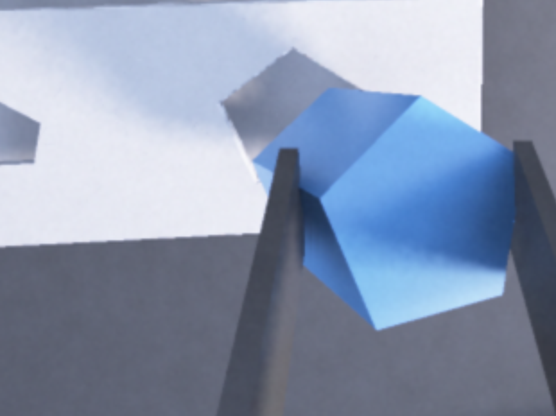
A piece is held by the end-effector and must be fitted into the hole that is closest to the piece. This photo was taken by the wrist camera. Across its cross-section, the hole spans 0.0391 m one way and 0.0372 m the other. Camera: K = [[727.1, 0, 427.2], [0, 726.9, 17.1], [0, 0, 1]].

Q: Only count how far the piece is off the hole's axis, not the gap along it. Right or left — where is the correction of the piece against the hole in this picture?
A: Left
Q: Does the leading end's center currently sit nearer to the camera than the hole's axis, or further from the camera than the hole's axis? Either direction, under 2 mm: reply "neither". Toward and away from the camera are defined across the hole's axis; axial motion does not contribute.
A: neither
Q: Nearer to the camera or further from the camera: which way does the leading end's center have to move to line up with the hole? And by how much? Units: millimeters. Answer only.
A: Nearer, 0.8 mm
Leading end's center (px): (336, 174)
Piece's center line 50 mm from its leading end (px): (429, 212)
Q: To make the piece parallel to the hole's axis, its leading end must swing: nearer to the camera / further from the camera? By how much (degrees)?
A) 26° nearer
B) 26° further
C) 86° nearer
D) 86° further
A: A
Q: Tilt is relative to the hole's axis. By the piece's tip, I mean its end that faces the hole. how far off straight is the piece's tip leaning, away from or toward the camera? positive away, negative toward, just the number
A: +26°
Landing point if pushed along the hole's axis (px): (340, 131)
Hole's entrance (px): (298, 123)
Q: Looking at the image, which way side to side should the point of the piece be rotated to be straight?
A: Right
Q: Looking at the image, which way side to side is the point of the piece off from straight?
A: Left
